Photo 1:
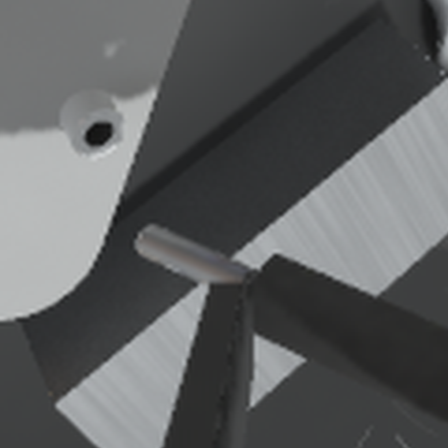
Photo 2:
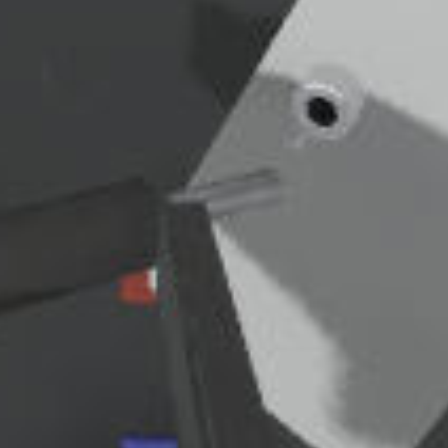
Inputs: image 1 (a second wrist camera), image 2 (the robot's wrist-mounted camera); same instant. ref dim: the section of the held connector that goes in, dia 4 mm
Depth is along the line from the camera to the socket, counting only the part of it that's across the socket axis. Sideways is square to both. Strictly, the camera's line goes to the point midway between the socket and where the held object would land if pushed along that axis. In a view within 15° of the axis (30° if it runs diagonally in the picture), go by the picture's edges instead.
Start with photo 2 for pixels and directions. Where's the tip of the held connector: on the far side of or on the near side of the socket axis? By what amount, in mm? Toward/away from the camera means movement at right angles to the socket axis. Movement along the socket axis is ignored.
Near side, 2.6 mm
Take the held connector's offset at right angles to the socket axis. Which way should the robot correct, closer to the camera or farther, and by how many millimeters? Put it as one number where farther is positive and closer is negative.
+2.6 mm
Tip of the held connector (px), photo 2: [276, 184]
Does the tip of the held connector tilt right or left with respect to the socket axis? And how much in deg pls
Right, 30°
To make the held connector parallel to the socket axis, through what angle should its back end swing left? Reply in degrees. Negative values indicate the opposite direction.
-30
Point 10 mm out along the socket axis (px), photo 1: [123, 173]
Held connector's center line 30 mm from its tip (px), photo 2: [47, 249]
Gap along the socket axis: 20.7 mm
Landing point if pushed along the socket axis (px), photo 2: [332, 99]
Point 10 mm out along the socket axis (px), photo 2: [296, 151]
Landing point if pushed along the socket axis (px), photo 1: [91, 149]
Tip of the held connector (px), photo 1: [143, 237]
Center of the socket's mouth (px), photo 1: [99, 133]
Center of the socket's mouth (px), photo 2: [321, 111]
